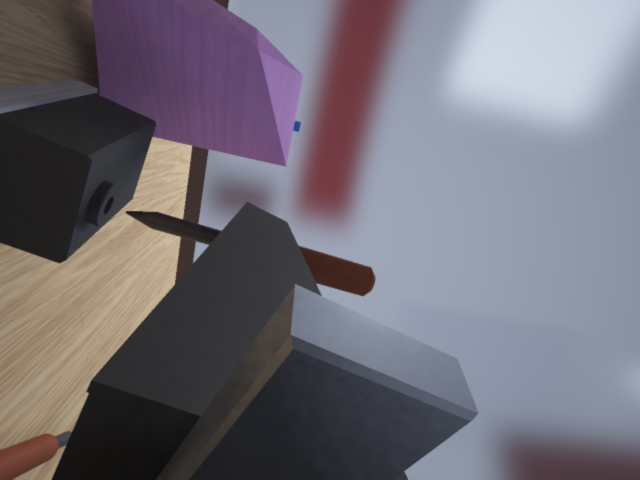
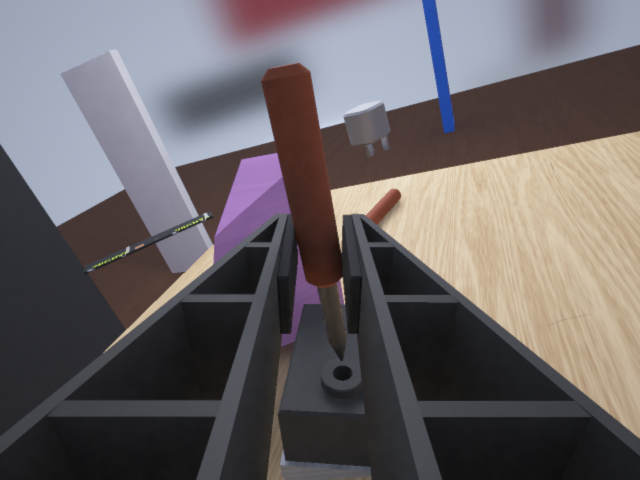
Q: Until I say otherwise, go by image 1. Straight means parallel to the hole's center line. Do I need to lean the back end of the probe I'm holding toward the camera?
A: No.
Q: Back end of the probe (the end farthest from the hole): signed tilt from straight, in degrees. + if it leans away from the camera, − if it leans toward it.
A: -2.9°
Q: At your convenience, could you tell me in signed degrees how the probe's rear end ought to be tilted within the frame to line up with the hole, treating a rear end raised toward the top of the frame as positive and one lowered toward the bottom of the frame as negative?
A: -5.9°
